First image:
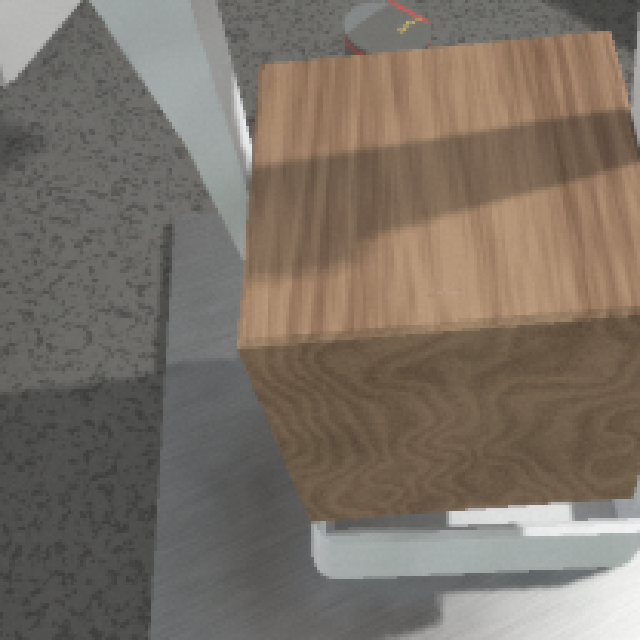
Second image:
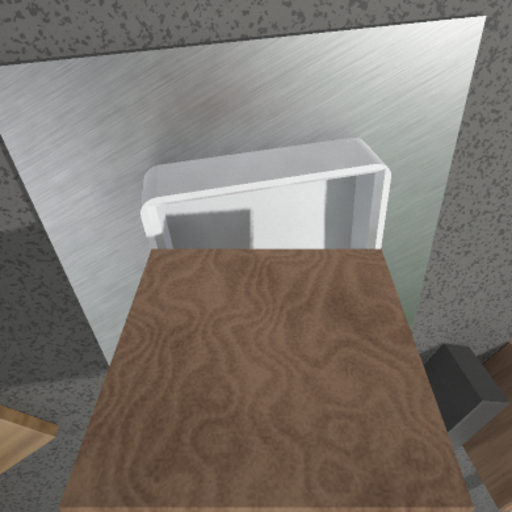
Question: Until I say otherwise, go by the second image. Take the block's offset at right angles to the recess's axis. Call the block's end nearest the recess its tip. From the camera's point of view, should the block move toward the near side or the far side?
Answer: Toward the near side.
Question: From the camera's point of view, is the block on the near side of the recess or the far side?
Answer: The far side.
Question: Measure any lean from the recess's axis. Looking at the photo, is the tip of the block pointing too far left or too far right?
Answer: It's pointing too far right.
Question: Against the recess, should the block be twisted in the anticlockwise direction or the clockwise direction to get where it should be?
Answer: anticlockwise
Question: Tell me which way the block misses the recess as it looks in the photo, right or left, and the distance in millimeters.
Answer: Left, 6.6 millimeters
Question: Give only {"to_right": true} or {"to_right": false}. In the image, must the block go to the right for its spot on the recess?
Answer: {"to_right": true}
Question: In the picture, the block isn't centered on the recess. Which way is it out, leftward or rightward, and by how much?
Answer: Leftward, 6.6 mm
